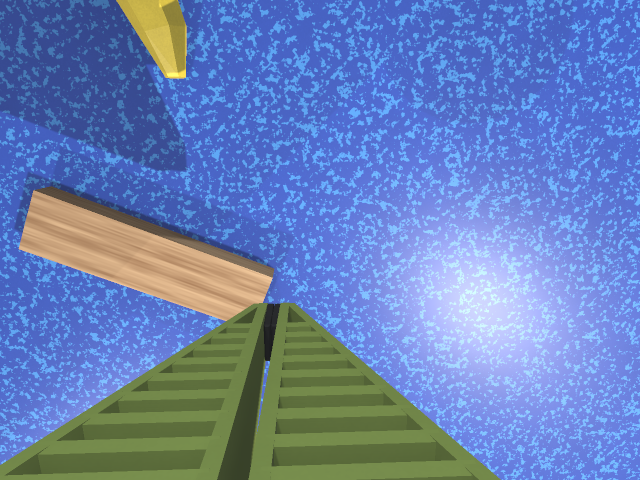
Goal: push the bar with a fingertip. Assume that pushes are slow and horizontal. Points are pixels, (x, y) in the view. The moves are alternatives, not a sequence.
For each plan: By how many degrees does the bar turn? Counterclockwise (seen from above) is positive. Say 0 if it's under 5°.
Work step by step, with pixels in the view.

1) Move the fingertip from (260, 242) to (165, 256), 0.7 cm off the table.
Center of mass: (153, 259)
Looking along the push, its line passes 0.1 cm right of the center of mass.
The fingertip meets that side 60° from head-on, so it slides along it, and the force ends up left of the center of mass.
That turns it clockwise.
Answer: -15

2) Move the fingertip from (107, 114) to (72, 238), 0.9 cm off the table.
Center of mass: (153, 259)
Looking along the push, its line passes 4.1 cm right of the center of mass.
Pushing on the right turns it counterclockwise.
Answer: 20

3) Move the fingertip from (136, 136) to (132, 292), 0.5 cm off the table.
Center of mass: (153, 259)
Looking along the push, its line passes 1.1 cm right of the center of mass.
Pushing on the right turns it counterclockwise.
Answer: 40

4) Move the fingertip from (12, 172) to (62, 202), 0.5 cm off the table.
Center of mass: (153, 259)
The line of the push goes through the center of mass.
That leaves almost no lever to turn it.
Answer: 0

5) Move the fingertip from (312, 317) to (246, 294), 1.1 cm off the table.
Center of mass: (153, 259)
The line of the push goes through the center of mass.
That leaves almost no lever to turn it.
Answer: 0

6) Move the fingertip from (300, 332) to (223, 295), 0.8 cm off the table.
Center of mass: (153, 259)
The line of the push goes through the center of mass.
That leaves almost no lever to turn it.
Answer: 0

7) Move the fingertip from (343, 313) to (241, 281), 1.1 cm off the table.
Center of mass: (153, 259)
Looking along the push, its line passes 0.4 cm right of the center of mass.
That leaves almost no lever to turn it.
Answer: 0
